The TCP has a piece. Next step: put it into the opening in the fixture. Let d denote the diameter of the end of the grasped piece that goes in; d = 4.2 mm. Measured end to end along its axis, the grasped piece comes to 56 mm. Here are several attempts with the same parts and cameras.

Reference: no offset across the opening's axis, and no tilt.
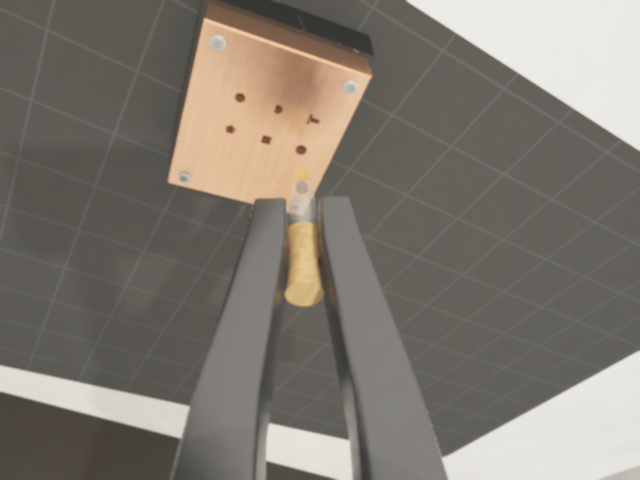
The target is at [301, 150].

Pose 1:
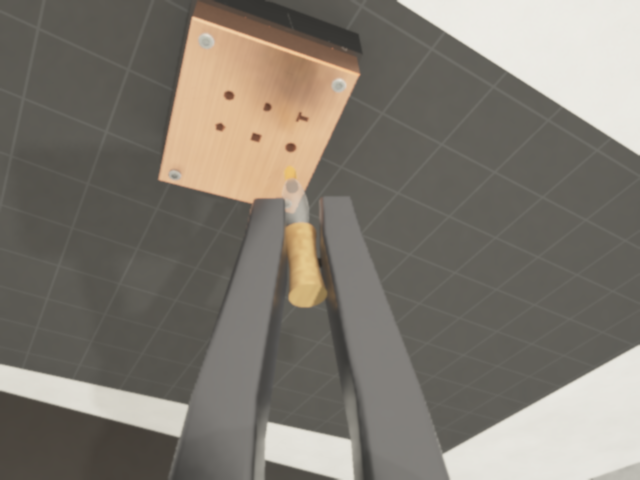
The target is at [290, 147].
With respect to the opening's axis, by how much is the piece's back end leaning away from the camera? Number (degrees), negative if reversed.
+1.5
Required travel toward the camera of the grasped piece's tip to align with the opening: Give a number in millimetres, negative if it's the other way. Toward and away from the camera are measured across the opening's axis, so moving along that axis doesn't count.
-1.0
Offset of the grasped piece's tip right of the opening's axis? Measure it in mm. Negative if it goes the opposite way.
-0.5
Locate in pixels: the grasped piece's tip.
[289, 167]
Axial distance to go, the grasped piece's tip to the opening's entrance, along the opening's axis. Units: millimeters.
13.3 mm

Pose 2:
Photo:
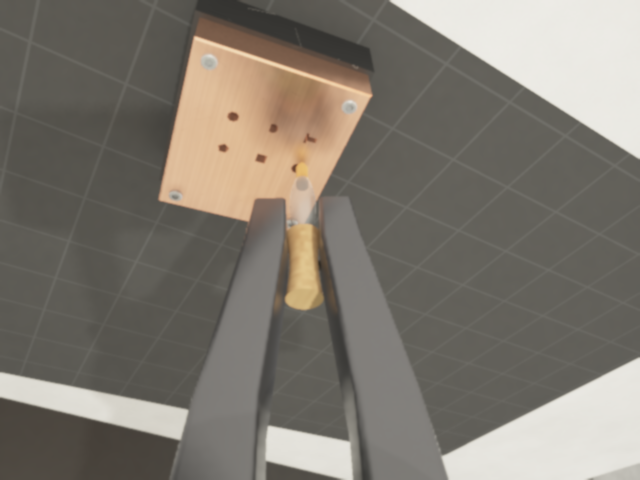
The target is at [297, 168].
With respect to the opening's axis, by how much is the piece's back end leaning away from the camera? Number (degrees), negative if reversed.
+2.8
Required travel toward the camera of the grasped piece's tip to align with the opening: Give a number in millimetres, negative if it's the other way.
-2.0
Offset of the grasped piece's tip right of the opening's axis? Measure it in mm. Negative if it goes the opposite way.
+1.6
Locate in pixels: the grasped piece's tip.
[301, 164]
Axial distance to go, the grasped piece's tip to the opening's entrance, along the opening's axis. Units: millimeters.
0.2 mm

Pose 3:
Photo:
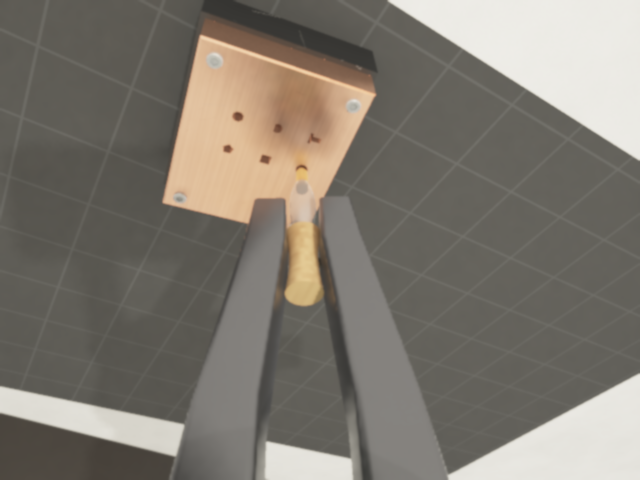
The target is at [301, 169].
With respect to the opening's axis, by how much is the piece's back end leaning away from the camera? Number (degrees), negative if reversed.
0.0
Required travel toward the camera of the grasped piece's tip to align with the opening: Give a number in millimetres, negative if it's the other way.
0.0
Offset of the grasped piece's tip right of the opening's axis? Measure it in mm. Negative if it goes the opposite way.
0.0
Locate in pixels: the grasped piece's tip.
[301, 170]
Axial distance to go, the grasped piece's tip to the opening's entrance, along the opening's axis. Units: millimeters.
0.2 mm

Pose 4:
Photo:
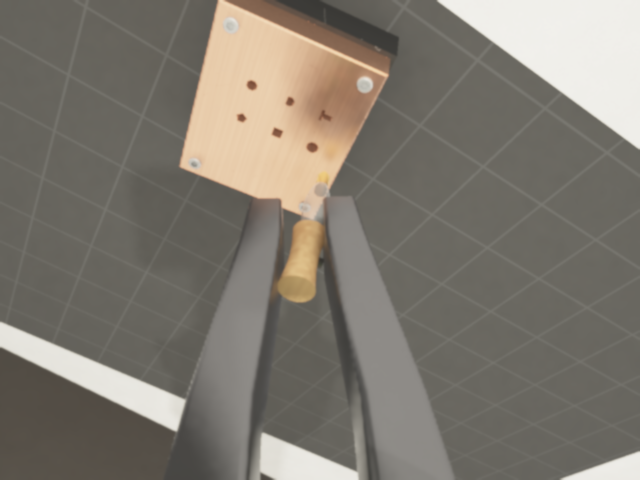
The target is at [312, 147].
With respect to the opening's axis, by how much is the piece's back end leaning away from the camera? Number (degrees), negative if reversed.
-0.7
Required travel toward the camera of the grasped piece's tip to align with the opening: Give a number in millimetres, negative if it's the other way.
+5.8
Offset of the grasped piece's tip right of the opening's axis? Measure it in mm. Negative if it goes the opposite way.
+6.6
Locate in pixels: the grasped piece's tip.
[324, 173]
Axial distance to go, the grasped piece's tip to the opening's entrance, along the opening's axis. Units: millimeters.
5.0 mm

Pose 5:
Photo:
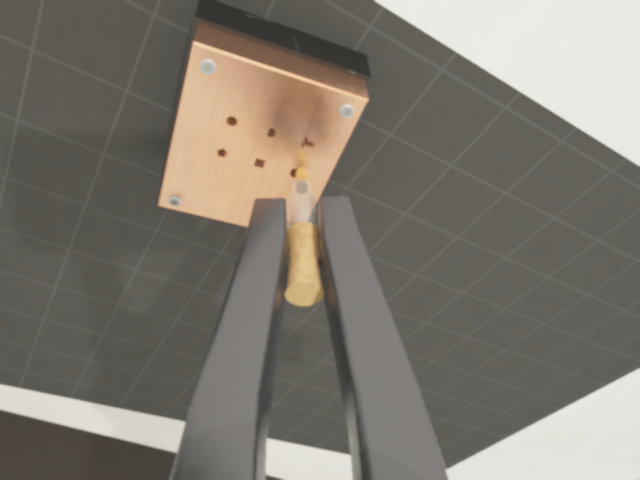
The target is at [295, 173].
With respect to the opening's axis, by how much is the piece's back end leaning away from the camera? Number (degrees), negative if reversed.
0.0
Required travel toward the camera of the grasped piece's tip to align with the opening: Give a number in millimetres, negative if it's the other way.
-1.9
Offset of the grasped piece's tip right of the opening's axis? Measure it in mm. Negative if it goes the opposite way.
+2.1
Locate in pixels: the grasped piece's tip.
[301, 169]
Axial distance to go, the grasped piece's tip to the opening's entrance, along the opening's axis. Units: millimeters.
0.2 mm

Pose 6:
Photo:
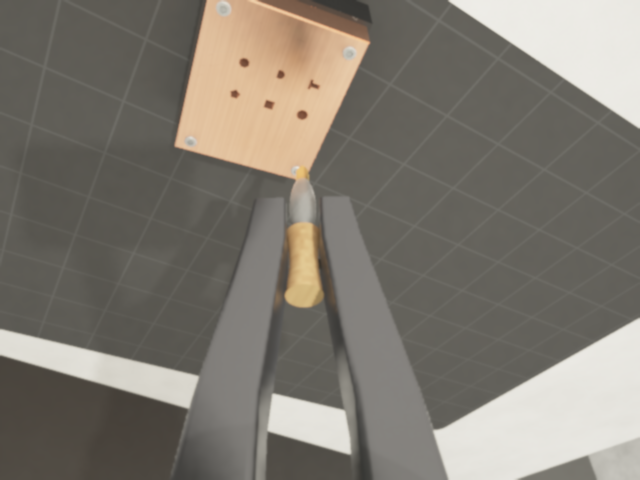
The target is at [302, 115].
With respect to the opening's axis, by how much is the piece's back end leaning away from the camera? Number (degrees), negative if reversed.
+0.1
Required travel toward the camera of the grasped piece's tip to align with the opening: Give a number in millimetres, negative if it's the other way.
+2.6
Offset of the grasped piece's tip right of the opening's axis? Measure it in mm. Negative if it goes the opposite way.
-0.3
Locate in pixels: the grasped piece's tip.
[302, 167]
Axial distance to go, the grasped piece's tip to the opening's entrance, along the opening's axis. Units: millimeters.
28.7 mm

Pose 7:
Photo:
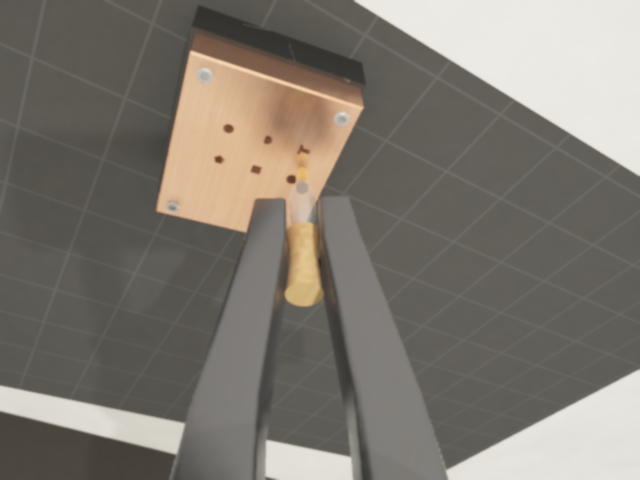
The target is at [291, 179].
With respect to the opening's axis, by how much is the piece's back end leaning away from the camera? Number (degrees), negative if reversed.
0.0
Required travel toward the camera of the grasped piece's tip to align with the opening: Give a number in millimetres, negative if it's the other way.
-5.0
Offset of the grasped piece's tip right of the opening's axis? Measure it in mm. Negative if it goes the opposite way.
+3.6
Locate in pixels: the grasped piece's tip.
[301, 169]
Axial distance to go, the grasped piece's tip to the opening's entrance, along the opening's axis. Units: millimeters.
0.5 mm
